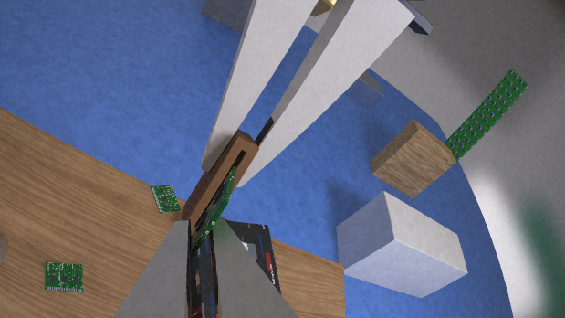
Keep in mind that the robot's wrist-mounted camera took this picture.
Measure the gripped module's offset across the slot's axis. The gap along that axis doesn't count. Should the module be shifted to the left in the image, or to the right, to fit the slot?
It should be shifted to the right.
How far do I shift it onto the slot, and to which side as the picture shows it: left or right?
5 mm to the right
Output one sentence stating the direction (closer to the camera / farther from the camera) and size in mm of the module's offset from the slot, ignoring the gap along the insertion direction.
The module is 1 mm farther from the camera.
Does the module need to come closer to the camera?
Yes.
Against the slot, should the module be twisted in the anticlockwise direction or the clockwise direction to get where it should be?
clockwise
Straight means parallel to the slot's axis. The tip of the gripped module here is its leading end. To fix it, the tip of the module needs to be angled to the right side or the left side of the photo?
It needs to be angled to the left side.
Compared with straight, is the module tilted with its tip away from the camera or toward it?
It's tilted with its tip away from the camera.
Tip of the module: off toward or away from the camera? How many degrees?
Away, 3°
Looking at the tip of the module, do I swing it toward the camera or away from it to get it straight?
Toward
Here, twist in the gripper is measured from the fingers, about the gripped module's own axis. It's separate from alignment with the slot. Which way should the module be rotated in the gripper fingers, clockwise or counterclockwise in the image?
Counterclockwise
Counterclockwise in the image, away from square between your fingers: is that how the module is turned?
No
